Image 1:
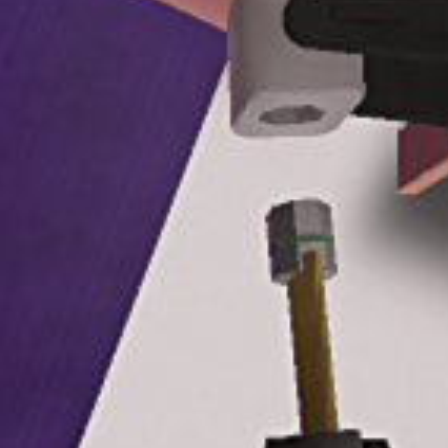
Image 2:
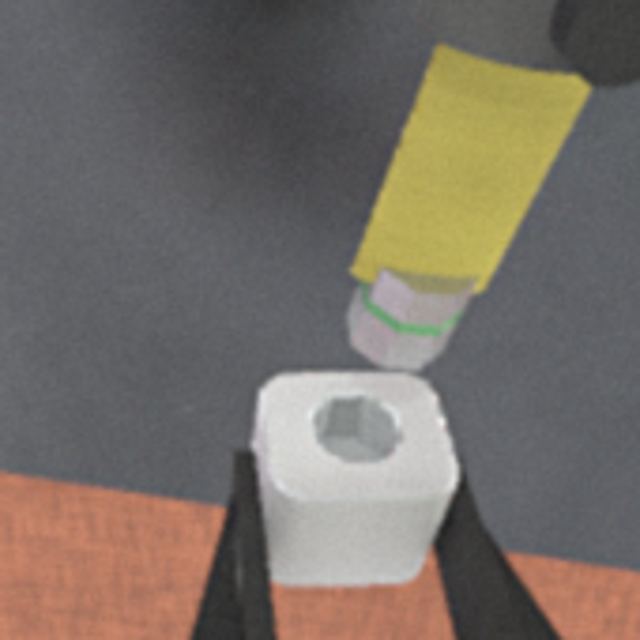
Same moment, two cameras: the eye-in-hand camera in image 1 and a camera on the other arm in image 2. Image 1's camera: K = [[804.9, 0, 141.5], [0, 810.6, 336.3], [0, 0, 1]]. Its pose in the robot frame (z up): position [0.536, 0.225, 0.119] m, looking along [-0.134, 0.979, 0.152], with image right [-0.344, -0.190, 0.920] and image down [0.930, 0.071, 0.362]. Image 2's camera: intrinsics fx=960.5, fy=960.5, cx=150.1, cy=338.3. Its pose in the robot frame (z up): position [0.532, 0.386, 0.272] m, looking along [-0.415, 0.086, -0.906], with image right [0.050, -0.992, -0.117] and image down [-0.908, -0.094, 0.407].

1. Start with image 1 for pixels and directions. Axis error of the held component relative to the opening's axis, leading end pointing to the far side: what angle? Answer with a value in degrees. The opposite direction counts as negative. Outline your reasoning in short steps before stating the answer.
If it were straight, the held component would be seen about 78° from end-on
It's seen about 72° from end-on
Its tail end leans 78 - 72 = 6° to the near side, so its leading end points to the far side
Answer: 6
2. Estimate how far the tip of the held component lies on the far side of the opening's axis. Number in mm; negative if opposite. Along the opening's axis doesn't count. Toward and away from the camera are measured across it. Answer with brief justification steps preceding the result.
Image 1: leading end at (297, 209), opening at (290, 117)
Image 2: leading end at (392, 336), opening at (355, 426)
Let g be the gap along the axis, d the offset away from image 1's camera, and s the offset to the right in image 1
s ≈ 0.3 mm
In image 1 it looks 16.7 mm out along the axis: 0.95 g + 0.31 d = 16.7
In image 2 it looks 1.5 mm across the axis (right is positive): -0.83 d + 0.56 s = 1.5
Solving: g = 18.1 mm, d = -1.6 mm
Answer: -1.6
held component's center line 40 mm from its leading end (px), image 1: (318, 424)
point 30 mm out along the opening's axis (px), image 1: (298, 274)
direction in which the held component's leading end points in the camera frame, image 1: [-0.06, -0.98, 0.18]
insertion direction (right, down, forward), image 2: [0.00, 0.68, 0.73]
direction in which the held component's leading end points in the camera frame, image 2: [-0.12, 0.67, 0.74]
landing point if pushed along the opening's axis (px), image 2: (367, 426)
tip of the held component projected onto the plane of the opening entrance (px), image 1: (292, 114)
